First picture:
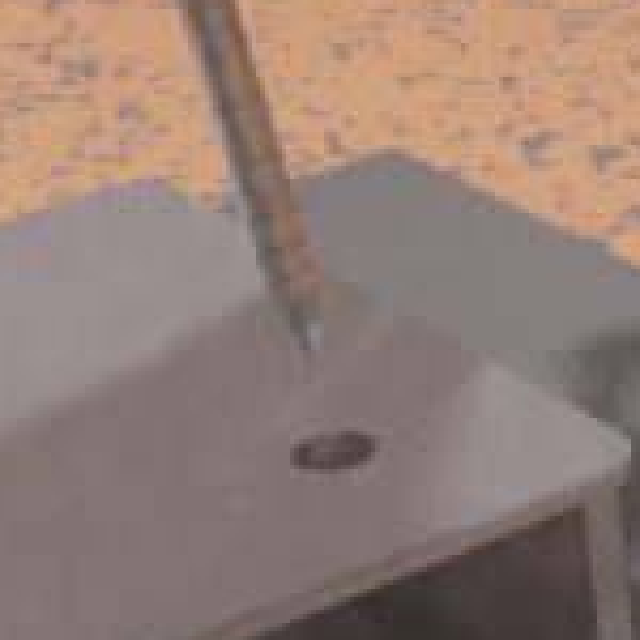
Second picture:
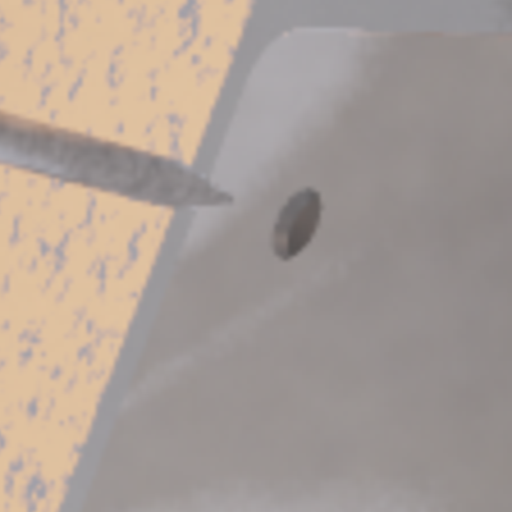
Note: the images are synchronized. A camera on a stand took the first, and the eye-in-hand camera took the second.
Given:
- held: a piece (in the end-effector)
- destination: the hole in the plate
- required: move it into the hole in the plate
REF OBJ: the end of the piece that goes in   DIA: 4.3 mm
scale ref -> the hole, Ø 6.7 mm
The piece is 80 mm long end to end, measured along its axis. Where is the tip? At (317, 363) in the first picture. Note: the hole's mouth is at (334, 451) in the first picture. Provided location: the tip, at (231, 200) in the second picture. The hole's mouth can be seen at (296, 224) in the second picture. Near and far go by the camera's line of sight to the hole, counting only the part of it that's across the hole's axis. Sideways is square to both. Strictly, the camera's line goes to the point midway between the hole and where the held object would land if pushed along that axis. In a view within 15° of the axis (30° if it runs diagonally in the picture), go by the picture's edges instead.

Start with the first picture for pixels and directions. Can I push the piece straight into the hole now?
No. Tilt the piece's tail end 9° right and 4° to the near side, pivoting on its tip. Then guide it straight in.

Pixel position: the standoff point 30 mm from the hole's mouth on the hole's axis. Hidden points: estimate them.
(286, 82)

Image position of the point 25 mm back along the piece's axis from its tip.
(222, 57)

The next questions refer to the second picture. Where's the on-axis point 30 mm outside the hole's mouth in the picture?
(17, 101)

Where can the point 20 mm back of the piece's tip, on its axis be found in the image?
(47, 150)

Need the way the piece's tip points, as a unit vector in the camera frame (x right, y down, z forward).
[0.86, 0.13, 0.49]

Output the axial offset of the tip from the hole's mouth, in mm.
7.3 mm

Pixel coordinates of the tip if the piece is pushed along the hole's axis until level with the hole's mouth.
(296, 228)

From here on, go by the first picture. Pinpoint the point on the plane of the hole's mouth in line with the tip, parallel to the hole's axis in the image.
(328, 451)
